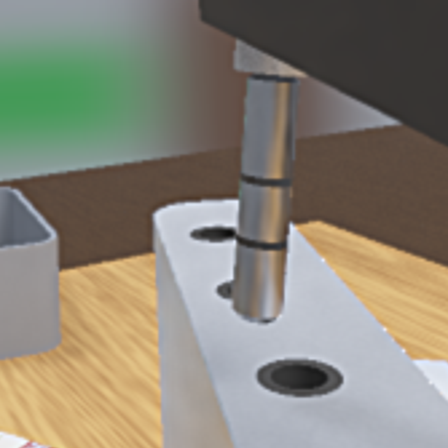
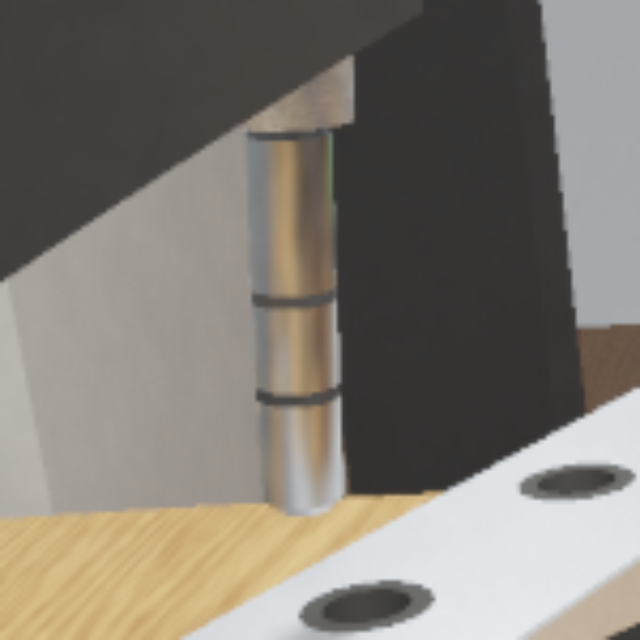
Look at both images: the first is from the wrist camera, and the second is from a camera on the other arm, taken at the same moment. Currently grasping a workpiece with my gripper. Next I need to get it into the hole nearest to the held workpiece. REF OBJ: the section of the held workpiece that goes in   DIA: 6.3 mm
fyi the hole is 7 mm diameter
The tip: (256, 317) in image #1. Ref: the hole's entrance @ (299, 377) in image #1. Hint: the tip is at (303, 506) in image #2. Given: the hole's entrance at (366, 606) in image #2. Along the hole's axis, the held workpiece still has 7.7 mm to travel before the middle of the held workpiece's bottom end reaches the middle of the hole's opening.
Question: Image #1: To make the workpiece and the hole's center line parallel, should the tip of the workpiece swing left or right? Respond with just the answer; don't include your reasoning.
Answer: Right

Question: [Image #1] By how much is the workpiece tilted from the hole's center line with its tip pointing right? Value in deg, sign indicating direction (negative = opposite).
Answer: -6

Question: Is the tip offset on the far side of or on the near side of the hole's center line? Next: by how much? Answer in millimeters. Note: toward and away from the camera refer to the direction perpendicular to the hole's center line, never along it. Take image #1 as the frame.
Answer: Near side, 0.9 mm

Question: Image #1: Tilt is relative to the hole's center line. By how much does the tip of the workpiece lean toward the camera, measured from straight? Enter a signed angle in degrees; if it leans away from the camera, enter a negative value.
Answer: 3°

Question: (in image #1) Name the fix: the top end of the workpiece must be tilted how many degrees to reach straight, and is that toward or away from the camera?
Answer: 3 degrees toward the camera
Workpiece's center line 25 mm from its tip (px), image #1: (271, 112)
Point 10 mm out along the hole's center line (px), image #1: (296, 296)
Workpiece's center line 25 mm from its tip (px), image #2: (289, 187)
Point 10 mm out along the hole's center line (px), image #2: (348, 483)
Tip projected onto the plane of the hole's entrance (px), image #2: (317, 598)
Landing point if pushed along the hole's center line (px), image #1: (259, 379)

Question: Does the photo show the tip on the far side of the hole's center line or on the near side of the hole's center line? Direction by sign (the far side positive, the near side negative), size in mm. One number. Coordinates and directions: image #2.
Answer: 3.4
